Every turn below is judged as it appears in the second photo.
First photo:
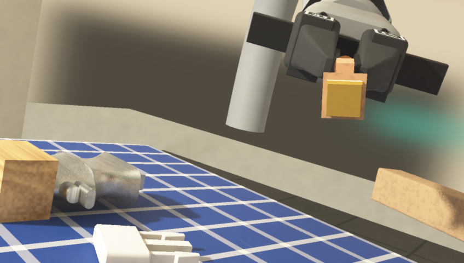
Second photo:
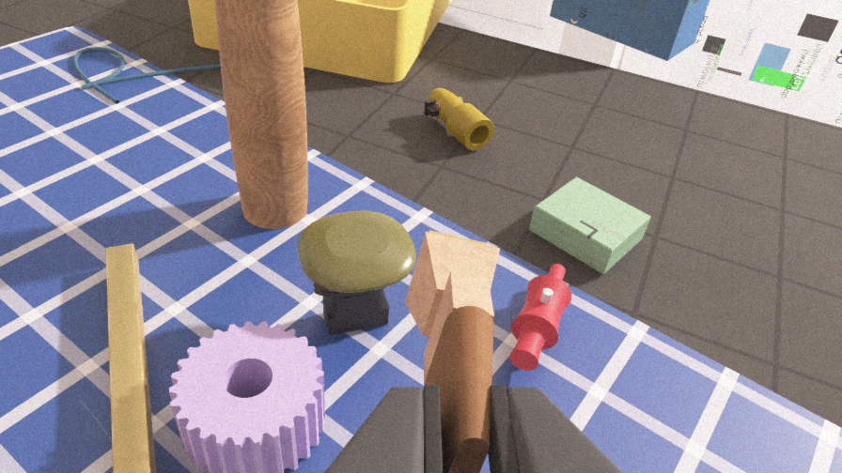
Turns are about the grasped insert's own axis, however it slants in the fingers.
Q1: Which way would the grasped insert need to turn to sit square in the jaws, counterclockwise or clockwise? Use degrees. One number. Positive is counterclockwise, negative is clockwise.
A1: 14

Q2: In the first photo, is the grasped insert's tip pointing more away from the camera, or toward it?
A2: toward

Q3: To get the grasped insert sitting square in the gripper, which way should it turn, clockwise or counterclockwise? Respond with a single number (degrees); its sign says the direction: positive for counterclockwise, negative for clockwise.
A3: 14
